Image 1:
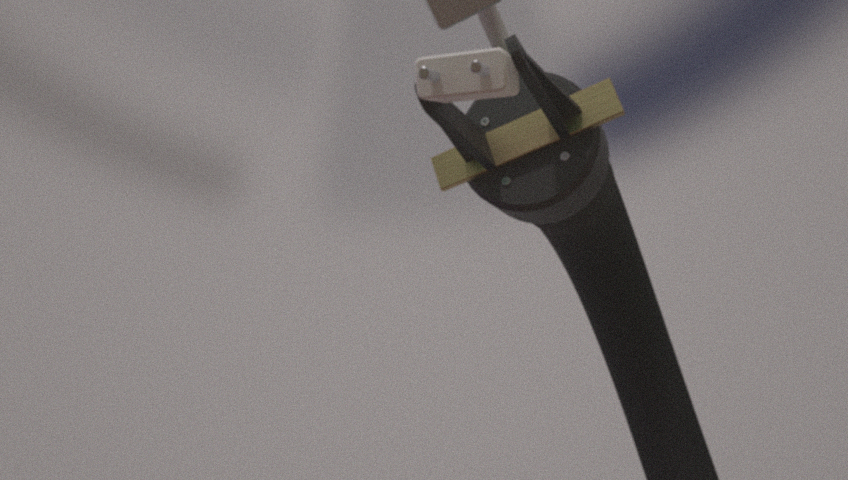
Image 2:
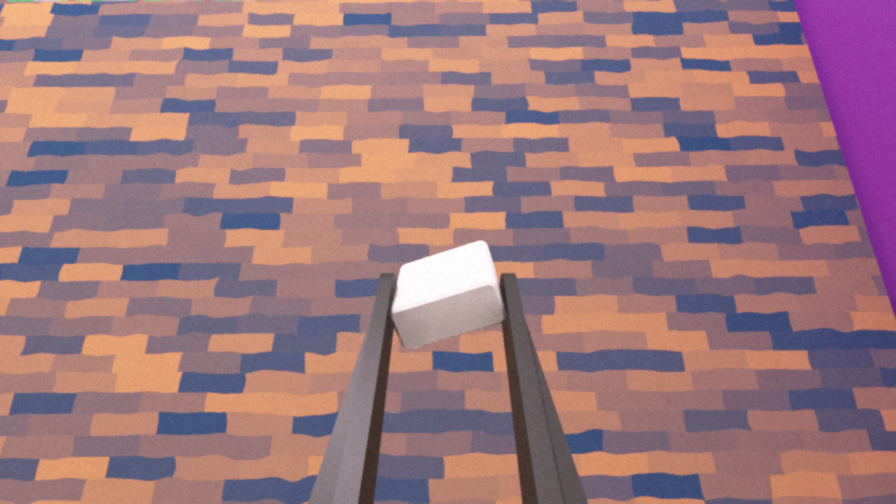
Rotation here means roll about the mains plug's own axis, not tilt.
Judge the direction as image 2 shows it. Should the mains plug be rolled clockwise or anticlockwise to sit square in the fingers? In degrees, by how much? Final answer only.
clockwise, 19 degrees

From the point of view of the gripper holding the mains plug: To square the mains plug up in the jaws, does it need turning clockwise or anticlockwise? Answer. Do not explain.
clockwise
